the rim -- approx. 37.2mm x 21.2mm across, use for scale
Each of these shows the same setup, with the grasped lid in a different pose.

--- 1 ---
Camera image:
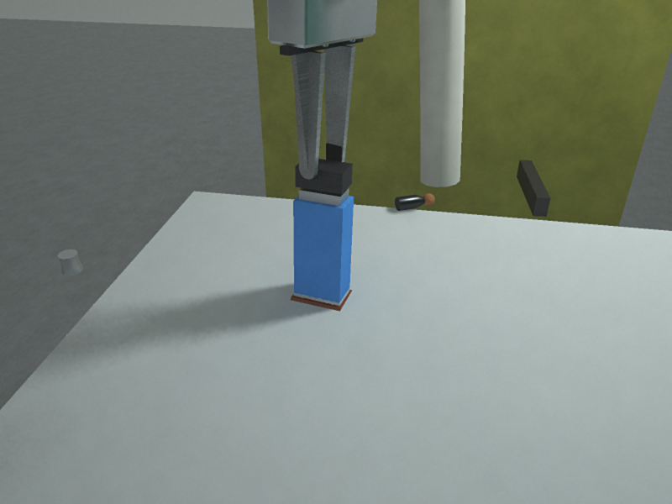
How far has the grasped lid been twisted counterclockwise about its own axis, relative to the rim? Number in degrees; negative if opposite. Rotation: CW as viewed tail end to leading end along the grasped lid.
0
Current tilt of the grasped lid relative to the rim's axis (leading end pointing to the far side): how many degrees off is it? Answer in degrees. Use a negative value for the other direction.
0
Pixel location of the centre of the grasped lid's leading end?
(323, 185)
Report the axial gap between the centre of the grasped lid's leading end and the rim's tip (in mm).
3.0 mm

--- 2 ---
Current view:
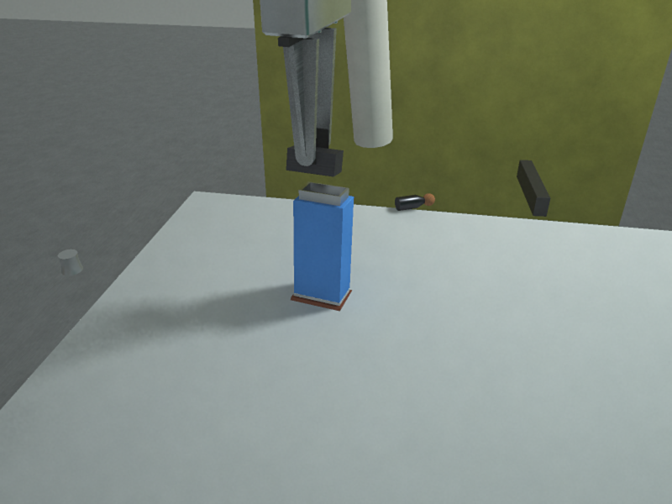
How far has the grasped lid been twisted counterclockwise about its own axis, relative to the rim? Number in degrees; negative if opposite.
5
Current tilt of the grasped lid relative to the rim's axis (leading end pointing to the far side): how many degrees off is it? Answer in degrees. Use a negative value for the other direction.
-10
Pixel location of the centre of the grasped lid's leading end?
(314, 171)
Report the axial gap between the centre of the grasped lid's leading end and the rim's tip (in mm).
14.3 mm

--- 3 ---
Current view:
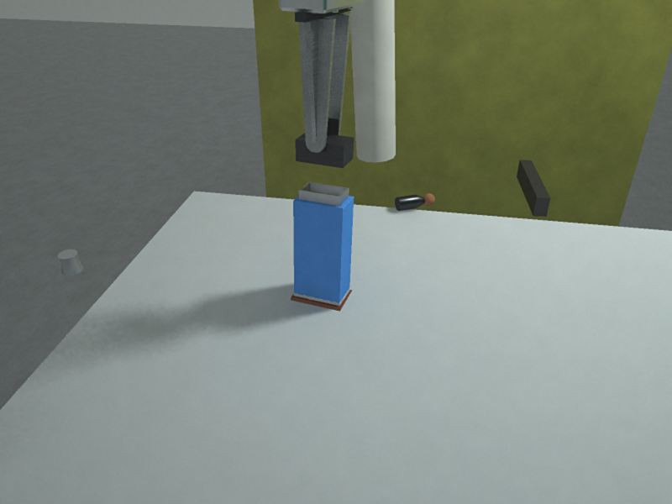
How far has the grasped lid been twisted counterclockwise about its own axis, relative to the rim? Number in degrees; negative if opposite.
0
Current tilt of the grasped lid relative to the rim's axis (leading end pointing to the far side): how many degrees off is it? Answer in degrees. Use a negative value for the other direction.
0
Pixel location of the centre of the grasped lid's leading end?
(324, 160)
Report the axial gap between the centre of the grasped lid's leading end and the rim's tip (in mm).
25.5 mm

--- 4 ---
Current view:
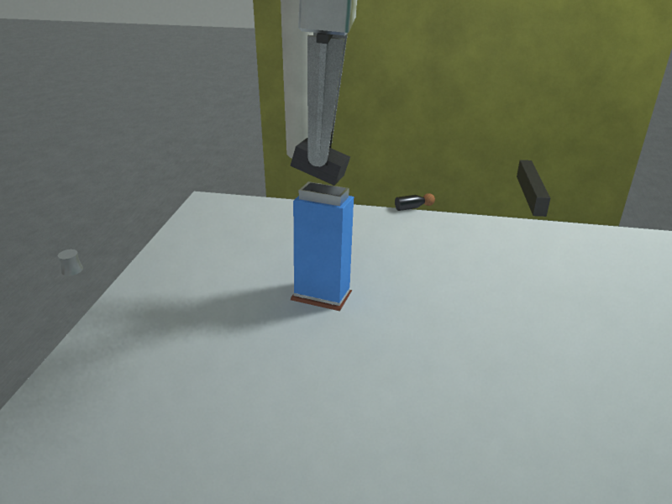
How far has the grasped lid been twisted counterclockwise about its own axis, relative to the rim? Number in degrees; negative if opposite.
1
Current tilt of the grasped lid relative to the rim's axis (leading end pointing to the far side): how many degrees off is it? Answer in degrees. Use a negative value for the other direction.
6
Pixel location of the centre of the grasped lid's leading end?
(317, 170)
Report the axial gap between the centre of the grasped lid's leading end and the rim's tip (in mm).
13.0 mm

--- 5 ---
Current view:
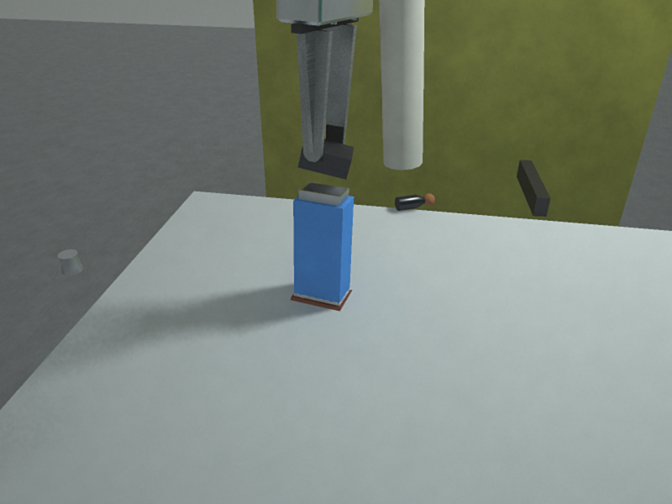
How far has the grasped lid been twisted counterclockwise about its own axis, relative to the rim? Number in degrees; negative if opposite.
16
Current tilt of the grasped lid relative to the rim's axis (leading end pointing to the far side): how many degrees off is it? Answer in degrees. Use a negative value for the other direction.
9
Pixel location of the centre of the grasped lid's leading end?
(323, 166)
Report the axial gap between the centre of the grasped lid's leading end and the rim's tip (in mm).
17.6 mm

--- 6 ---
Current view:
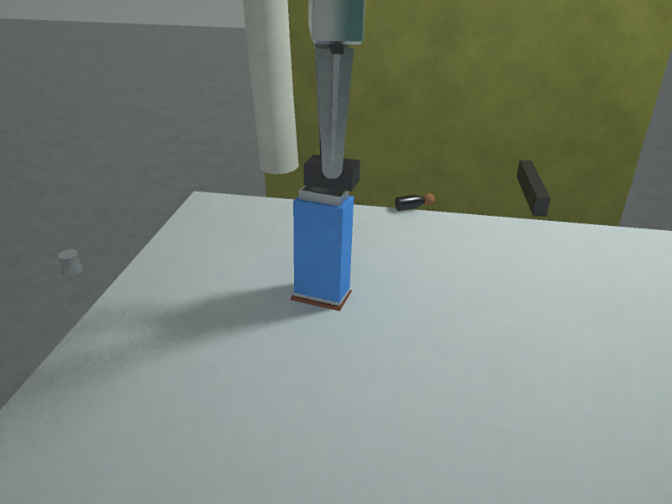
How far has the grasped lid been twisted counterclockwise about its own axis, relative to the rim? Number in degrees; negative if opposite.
4
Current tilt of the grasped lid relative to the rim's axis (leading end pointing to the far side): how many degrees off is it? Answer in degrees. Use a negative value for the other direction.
0
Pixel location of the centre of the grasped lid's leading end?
(331, 183)
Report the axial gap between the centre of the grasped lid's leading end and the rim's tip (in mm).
6.5 mm

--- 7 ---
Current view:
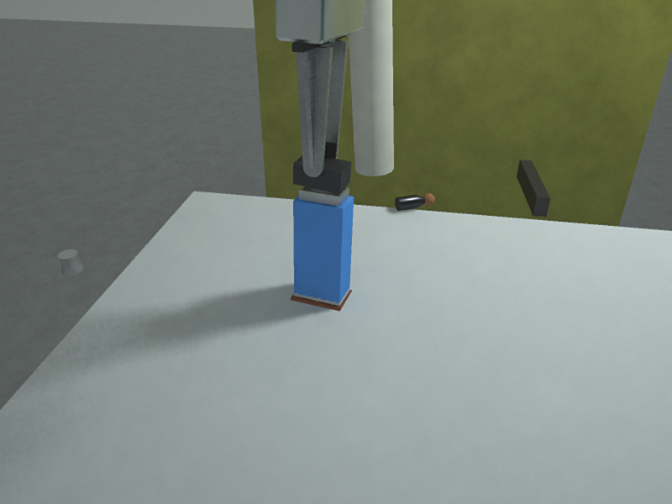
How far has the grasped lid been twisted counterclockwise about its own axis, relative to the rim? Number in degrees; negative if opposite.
0
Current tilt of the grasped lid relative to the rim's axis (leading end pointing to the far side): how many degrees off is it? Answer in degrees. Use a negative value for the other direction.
4
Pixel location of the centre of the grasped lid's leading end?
(321, 183)
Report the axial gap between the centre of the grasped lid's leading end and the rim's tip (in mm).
7.1 mm

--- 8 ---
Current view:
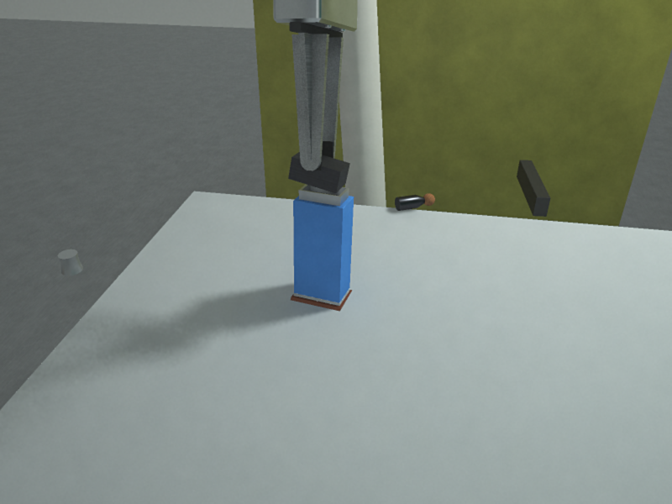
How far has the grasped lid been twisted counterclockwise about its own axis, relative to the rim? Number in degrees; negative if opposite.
2
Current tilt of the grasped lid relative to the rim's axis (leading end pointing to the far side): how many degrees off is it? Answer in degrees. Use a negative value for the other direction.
1
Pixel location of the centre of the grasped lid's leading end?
(317, 181)
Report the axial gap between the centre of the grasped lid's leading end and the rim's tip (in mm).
12.6 mm
